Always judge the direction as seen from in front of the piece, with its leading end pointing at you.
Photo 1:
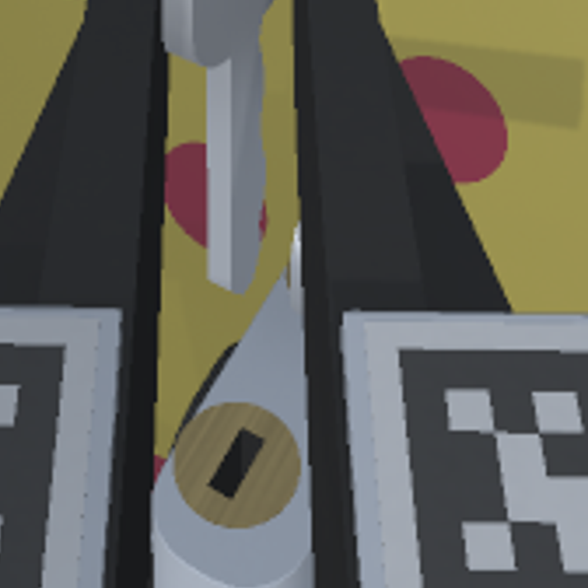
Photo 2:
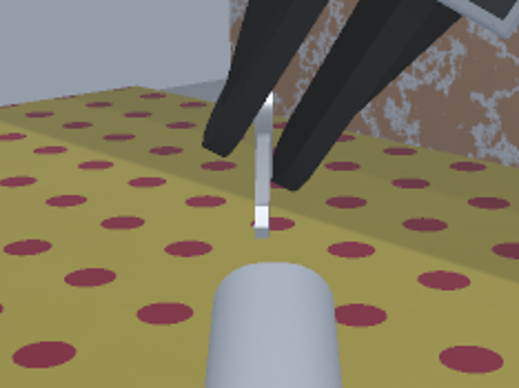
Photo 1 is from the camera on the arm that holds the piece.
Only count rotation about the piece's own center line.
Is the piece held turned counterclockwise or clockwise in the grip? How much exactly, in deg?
29 degrees counterclockwise
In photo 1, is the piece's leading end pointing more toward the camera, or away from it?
Away
